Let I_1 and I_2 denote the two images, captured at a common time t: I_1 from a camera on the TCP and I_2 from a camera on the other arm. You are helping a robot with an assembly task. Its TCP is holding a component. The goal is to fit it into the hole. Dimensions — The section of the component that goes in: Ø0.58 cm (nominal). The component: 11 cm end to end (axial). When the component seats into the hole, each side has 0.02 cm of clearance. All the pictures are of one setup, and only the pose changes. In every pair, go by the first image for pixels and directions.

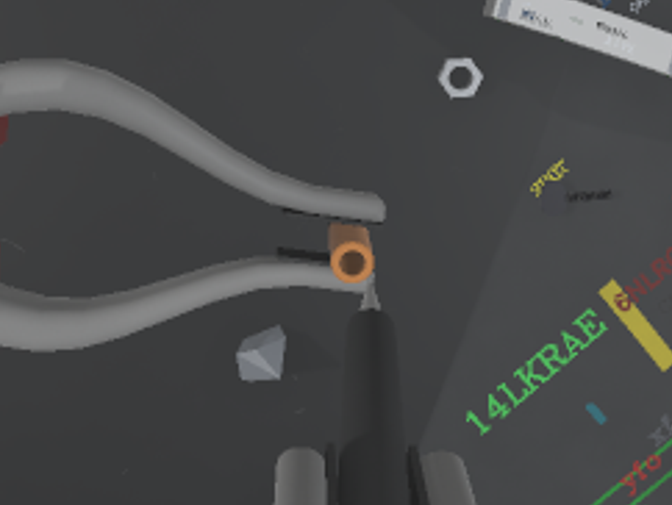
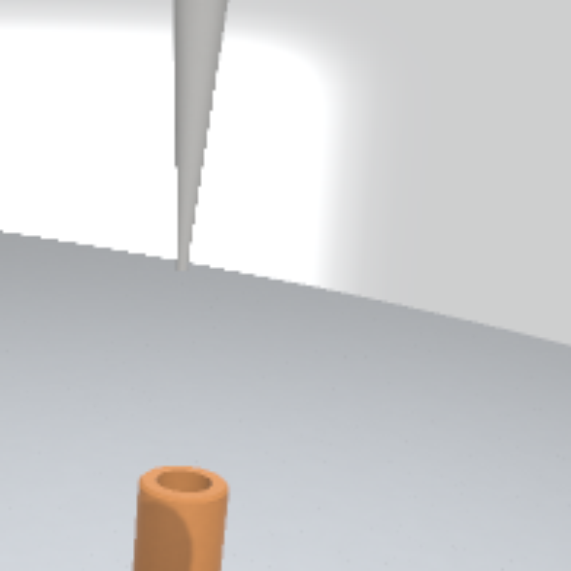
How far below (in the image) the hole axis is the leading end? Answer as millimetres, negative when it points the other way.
-1.3
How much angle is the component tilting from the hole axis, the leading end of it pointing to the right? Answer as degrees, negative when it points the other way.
2.7
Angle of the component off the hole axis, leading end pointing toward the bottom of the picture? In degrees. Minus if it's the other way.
0.0
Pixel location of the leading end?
[369, 285]
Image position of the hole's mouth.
[352, 263]

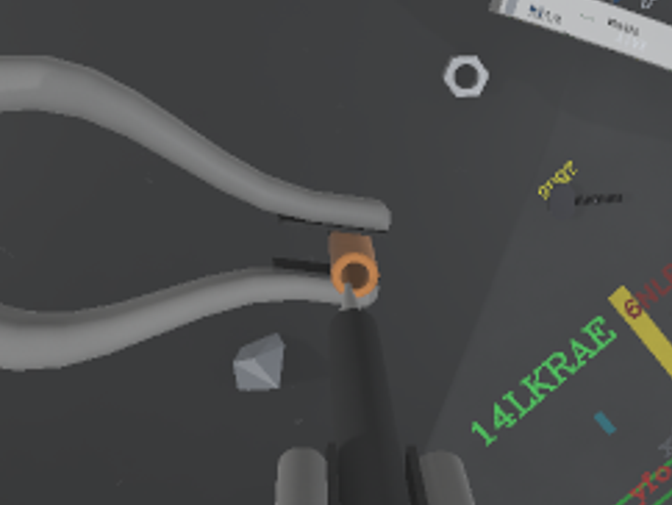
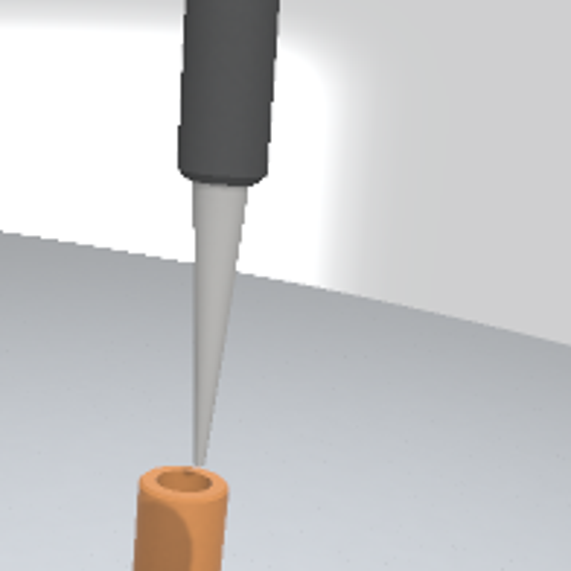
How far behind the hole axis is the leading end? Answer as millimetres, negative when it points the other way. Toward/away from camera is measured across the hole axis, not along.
0.9
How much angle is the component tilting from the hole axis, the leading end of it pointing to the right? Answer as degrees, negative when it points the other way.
0.0
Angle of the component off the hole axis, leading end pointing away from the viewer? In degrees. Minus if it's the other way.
0.0
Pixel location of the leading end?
[347, 284]
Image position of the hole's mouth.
[354, 276]

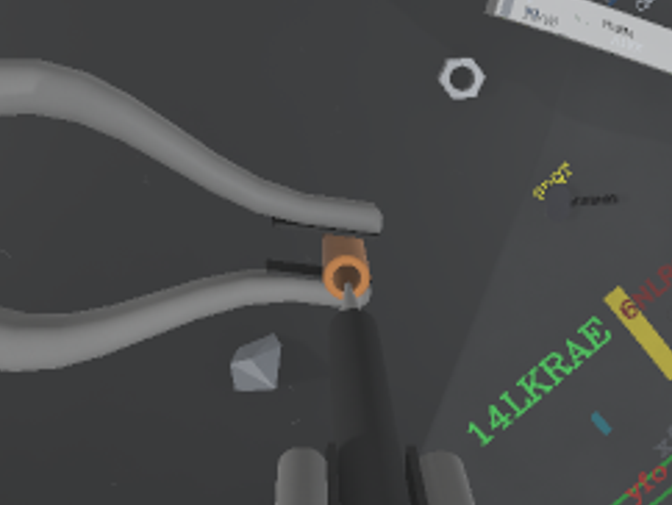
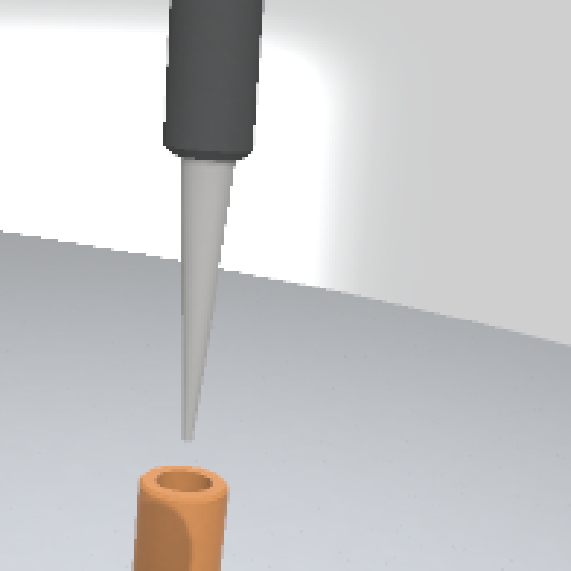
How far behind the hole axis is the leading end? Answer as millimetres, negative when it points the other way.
0.0
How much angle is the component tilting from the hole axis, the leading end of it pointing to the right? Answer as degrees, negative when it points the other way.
0.0
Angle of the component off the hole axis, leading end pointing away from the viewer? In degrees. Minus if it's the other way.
0.0
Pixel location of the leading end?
[347, 284]
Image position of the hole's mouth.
[346, 278]
